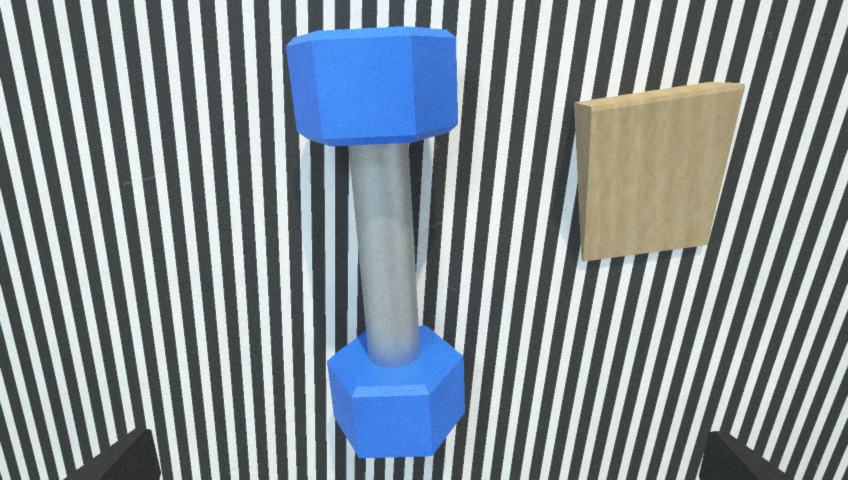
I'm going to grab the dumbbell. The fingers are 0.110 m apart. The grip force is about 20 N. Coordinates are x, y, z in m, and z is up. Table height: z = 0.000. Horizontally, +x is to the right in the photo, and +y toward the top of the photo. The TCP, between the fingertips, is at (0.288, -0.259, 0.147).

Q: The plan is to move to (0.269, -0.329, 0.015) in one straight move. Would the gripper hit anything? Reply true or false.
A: false

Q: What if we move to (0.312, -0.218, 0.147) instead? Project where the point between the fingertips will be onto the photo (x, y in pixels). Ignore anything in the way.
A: (567, 263)

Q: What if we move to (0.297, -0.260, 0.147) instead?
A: (469, 459)

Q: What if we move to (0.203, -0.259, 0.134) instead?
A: (52, 408)

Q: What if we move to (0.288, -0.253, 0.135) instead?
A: (427, 390)
